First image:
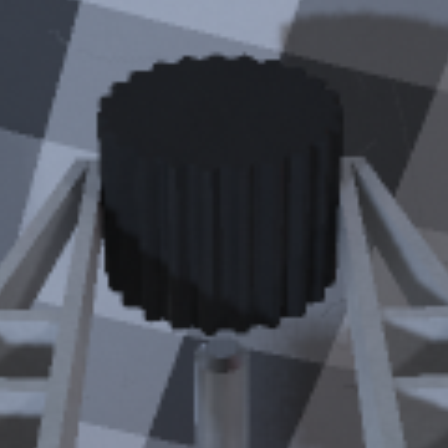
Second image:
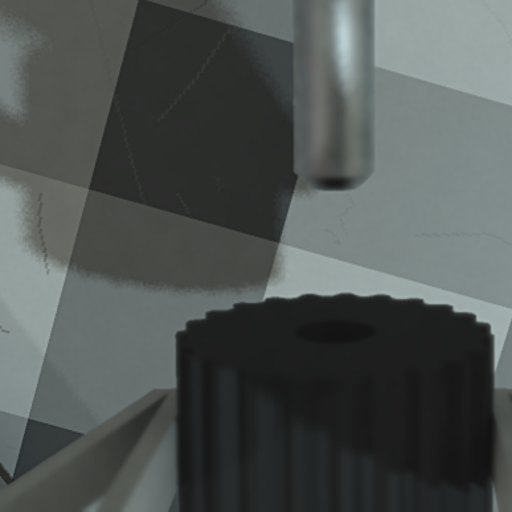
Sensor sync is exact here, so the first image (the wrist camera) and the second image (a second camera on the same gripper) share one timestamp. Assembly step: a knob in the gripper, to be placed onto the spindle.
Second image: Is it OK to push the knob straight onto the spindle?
Yes. It's lined up and straight, so slide it straight on.
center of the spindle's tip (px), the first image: [221, 347]
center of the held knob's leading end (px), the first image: [221, 265]
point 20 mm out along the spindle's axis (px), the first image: [220, 185]
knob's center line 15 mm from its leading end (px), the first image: [220, 134]
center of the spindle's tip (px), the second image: [334, 186]
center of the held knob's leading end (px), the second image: [335, 331]
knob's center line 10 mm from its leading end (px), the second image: [336, 464]
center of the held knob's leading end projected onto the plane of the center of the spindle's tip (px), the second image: [334, 186]
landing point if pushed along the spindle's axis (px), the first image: [221, 347]
